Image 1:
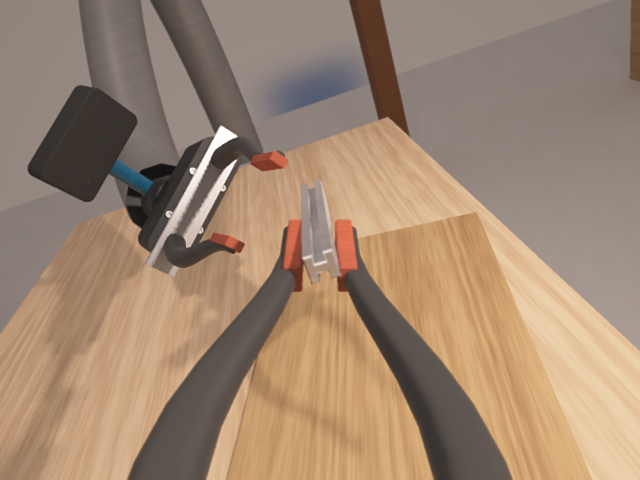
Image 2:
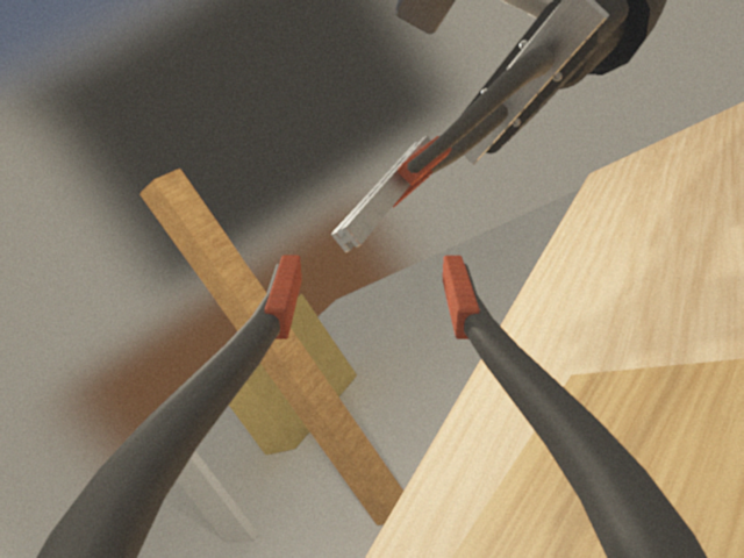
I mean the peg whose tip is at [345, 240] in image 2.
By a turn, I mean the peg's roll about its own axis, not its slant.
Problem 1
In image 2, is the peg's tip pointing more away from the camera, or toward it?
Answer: Toward

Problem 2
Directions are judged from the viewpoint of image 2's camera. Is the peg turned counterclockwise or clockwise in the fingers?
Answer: Clockwise

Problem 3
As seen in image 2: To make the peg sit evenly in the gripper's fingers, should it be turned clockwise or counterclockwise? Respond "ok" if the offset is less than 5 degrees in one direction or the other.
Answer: Counterclockwise
